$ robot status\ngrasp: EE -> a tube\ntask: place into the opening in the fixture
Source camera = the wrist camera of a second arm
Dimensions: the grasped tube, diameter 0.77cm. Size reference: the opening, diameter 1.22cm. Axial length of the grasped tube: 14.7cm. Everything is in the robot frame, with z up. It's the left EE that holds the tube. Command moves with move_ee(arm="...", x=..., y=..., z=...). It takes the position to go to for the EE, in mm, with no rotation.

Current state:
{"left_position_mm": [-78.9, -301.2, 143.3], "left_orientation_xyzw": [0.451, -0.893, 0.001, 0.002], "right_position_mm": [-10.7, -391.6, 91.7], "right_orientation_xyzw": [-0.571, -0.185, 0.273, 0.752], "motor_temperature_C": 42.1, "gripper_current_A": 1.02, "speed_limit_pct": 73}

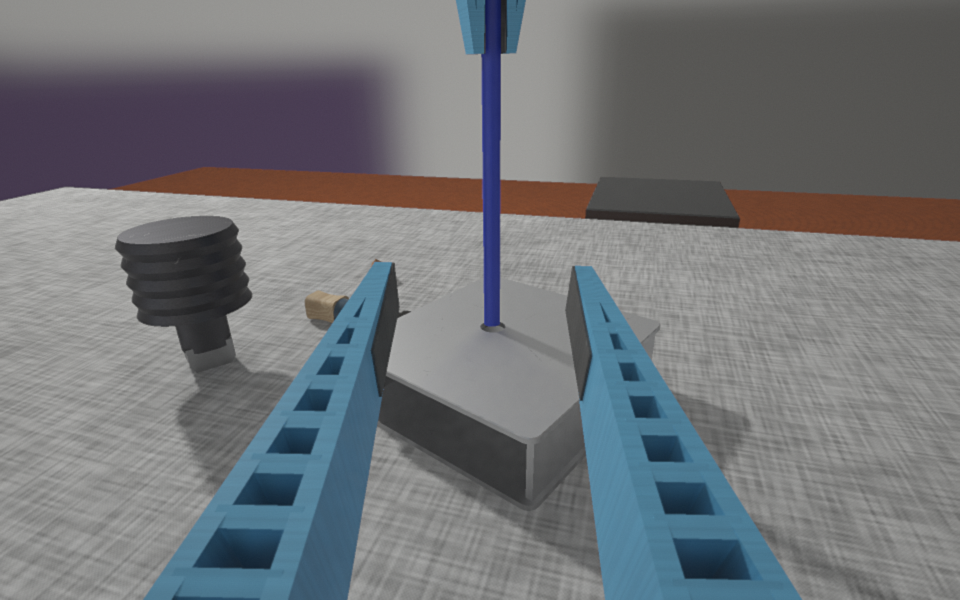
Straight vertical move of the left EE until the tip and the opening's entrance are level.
move_ee(arm="left", x=-78.9, y=-301.2, z=142.2)
